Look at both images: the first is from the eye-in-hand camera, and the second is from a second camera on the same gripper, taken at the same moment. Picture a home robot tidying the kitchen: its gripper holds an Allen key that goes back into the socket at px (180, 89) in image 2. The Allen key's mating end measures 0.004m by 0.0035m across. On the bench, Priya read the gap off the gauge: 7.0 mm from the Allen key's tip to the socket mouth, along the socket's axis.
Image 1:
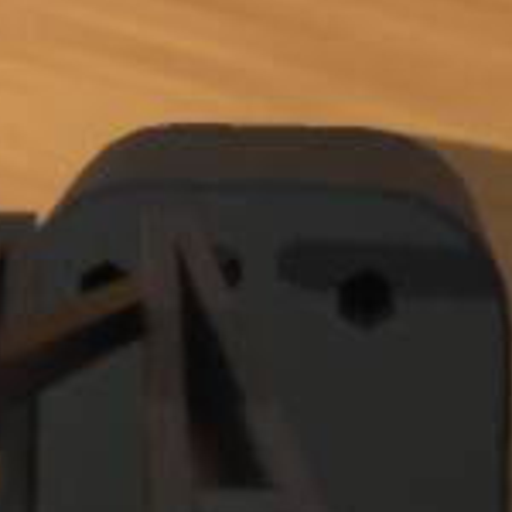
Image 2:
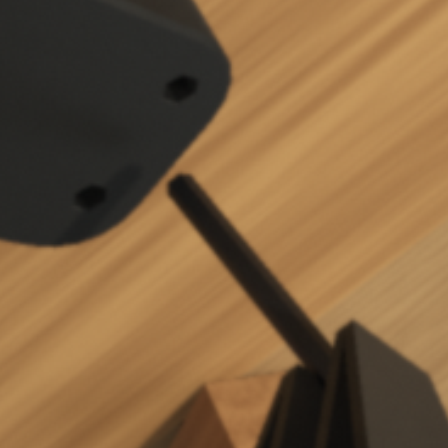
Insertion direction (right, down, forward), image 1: [0.11, -0.04, 0.99]
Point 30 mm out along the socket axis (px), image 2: (276, 265)
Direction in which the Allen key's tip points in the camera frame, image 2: [-0.59, -0.63, 0.50]
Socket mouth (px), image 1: (108, 292)
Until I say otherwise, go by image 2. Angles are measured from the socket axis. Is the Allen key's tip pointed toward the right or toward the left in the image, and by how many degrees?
Toward the left, 9.5°
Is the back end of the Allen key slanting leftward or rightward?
It slants rightward.
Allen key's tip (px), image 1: (219, 269)
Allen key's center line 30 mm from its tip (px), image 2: (310, 345)
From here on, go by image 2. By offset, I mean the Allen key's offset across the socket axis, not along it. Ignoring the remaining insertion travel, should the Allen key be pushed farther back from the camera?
No.
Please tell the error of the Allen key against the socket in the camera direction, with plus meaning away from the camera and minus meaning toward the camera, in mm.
+7.8 mm
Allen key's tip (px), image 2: (177, 182)
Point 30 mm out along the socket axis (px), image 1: (61, 387)
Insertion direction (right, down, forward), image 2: [-0.44, -0.71, 0.55]
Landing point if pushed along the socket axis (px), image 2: (158, 145)
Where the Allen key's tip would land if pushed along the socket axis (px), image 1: (224, 252)
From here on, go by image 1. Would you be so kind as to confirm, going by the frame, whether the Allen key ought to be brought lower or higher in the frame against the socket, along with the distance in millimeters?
Lower, 3.4 mm
